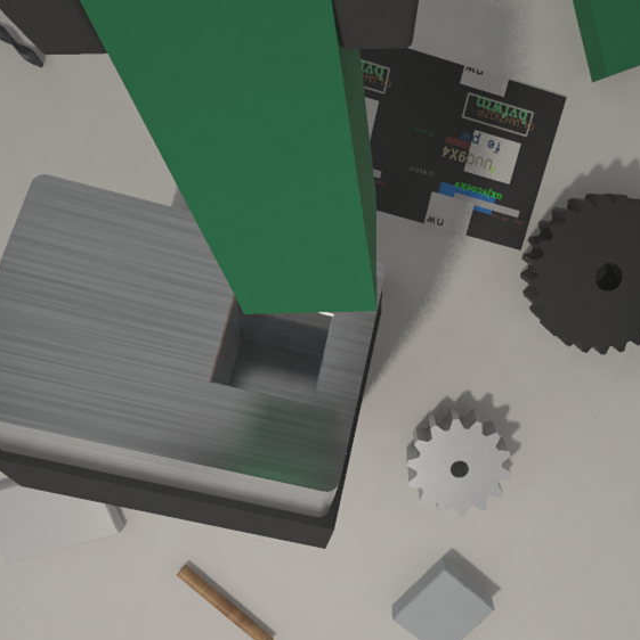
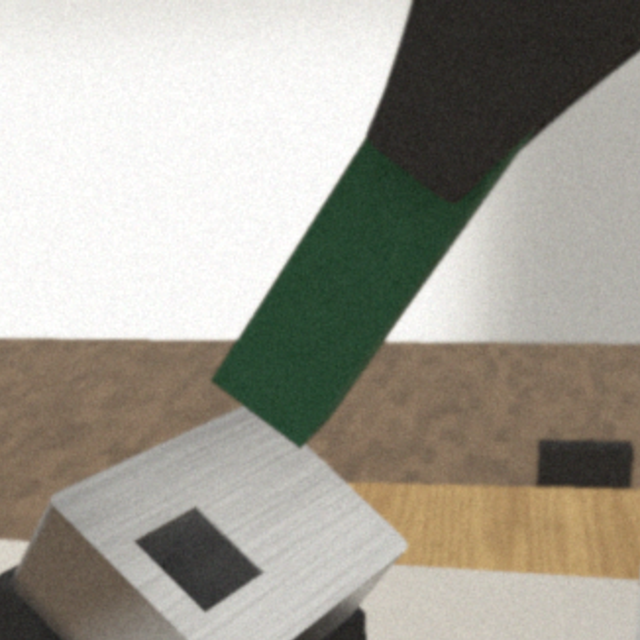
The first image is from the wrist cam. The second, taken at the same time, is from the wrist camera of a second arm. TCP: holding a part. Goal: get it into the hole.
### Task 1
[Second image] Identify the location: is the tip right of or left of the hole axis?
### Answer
left
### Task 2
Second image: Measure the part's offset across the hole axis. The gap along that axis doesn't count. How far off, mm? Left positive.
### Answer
5 mm
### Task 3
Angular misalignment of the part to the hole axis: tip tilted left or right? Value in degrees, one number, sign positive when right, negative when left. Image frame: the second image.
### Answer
-1
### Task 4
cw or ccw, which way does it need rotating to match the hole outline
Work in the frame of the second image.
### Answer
cw
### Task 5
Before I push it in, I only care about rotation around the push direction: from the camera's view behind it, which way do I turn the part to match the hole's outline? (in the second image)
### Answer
Clockwise
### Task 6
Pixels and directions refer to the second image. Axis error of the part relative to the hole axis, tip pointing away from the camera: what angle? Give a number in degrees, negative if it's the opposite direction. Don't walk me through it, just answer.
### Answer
-11
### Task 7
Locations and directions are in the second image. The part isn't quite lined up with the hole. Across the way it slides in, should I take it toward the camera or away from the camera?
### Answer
away
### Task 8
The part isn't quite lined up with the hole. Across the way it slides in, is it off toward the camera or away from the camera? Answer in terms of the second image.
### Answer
toward
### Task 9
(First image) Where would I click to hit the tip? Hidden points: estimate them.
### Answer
[311, 253]
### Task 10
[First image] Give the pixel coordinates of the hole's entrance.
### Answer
[273, 347]
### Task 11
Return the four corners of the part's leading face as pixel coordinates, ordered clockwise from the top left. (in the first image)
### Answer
[249, 198], [376, 195], [377, 311], [244, 314]
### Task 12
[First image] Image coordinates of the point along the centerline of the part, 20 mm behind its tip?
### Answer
[288, 170]
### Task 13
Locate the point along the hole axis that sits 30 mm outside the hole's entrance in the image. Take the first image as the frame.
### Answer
[274, 276]
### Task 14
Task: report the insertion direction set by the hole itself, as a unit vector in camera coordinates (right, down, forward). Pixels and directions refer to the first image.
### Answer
[-0.20, 0.27, 0.94]
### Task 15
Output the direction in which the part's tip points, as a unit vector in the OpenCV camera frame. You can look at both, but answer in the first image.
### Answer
[0.00, 0.27, 0.96]
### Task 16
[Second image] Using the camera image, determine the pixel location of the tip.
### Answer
[272, 401]
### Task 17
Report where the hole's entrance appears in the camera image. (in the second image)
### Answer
[200, 557]
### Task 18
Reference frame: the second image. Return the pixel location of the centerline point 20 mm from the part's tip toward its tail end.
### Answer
[333, 310]
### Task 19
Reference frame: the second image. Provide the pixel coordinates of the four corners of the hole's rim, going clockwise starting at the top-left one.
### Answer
[135, 541], [196, 507], [262, 572], [205, 611]
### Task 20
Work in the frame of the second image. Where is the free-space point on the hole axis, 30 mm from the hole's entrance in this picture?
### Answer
[264, 459]
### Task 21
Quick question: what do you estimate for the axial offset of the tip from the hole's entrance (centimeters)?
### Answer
4.5
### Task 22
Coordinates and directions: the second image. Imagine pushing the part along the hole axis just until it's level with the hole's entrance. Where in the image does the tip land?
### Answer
[172, 559]
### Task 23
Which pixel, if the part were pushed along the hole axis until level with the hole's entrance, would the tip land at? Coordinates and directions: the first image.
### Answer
[300, 366]
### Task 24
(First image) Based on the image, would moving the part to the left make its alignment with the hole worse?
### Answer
No
